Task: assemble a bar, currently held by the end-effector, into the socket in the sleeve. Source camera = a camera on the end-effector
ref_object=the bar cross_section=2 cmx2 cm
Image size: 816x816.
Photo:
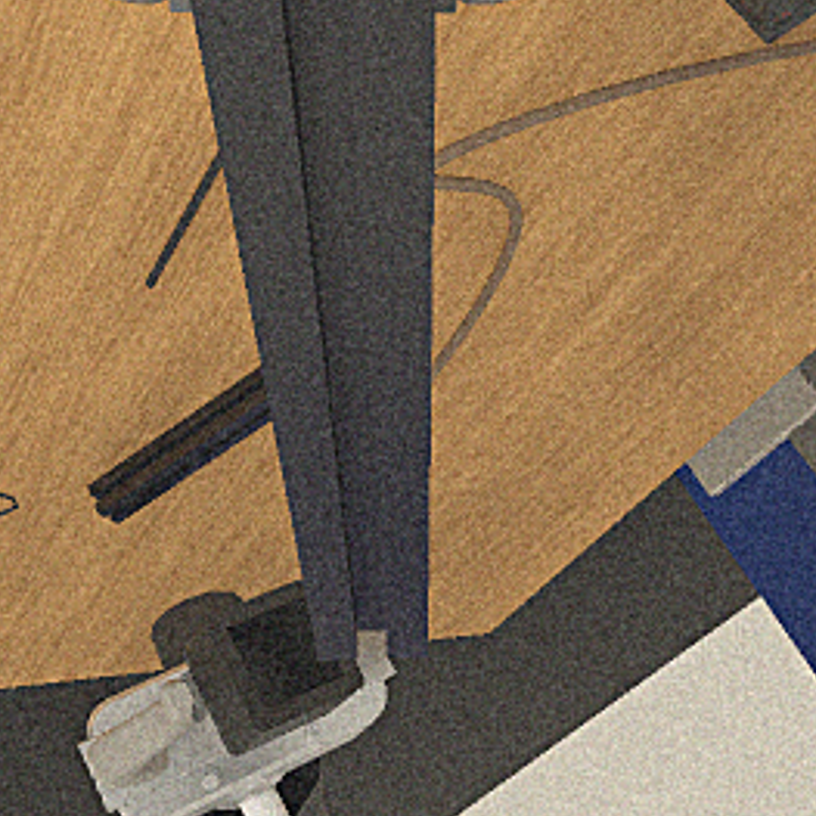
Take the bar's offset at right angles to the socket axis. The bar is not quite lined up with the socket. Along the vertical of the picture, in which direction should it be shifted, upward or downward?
Upward
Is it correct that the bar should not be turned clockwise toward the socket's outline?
Yes
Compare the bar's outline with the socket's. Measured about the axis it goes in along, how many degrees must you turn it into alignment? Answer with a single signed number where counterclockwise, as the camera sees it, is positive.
+29.1 degrees
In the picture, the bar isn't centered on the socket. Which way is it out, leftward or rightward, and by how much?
Rightward, 3.0 mm
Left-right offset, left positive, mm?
-3.0 mm
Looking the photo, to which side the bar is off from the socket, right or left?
Right
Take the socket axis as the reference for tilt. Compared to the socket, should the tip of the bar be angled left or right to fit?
Left.
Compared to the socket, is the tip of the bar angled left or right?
Right.
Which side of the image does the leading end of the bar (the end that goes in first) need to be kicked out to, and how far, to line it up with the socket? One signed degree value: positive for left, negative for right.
22.8°
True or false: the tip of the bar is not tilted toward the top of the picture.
True
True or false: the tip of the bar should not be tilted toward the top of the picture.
False
